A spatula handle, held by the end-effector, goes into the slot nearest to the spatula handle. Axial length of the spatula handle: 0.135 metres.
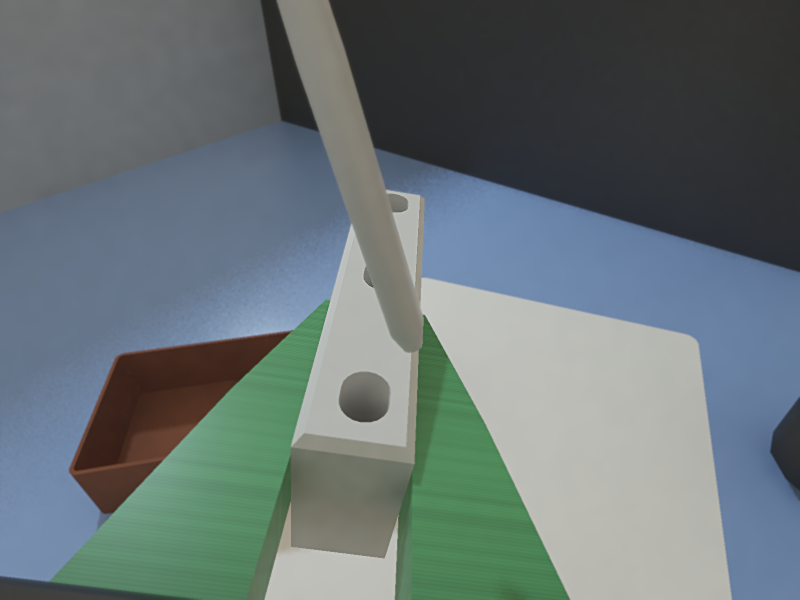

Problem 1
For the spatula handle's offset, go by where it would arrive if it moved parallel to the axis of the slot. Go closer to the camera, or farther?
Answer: Farther.
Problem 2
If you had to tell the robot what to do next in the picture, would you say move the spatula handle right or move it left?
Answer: I'd say move it left.
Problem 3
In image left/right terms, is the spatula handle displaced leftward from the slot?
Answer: No
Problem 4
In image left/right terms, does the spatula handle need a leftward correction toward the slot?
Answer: Yes
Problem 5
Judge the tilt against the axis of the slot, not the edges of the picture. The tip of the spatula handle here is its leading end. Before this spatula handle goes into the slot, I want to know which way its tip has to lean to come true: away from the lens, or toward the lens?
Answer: Away from the lens
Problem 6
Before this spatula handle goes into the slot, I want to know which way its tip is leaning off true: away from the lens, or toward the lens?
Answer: Toward the lens
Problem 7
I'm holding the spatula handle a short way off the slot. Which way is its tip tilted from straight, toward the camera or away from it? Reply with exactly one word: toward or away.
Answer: toward
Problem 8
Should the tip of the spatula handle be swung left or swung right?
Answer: It should be swung left.
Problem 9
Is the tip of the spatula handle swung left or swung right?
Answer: It's swung right.
